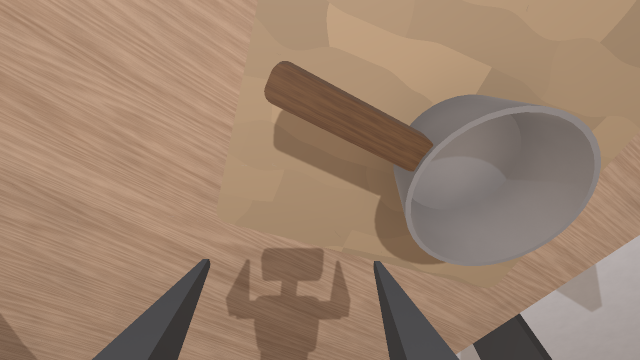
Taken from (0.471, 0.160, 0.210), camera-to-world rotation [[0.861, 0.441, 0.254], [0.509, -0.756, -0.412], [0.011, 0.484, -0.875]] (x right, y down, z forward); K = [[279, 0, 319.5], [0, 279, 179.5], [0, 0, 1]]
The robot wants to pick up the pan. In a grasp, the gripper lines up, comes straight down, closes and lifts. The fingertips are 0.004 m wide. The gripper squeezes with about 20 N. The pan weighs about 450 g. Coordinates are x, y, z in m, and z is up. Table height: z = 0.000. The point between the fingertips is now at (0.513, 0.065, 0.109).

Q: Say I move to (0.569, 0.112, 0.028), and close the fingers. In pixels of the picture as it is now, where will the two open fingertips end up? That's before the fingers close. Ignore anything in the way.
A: (344, 166) and (455, 168)

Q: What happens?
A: It's held firmly, and lifts cleanly.

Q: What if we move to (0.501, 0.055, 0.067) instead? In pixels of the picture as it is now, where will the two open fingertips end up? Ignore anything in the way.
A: (209, 215) and (338, 217)

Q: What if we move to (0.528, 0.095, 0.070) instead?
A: (274, 189) and (412, 191)

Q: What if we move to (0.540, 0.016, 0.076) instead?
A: (239, 286) and (355, 287)

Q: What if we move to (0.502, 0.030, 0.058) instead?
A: (202, 234) and (319, 235)

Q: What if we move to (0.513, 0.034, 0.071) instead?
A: (212, 248) and (335, 250)

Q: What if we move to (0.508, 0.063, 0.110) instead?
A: (198, 262) and (364, 263)

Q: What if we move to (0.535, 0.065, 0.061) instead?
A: (266, 220) and (387, 221)

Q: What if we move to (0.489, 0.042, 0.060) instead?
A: (188, 215) and (311, 217)
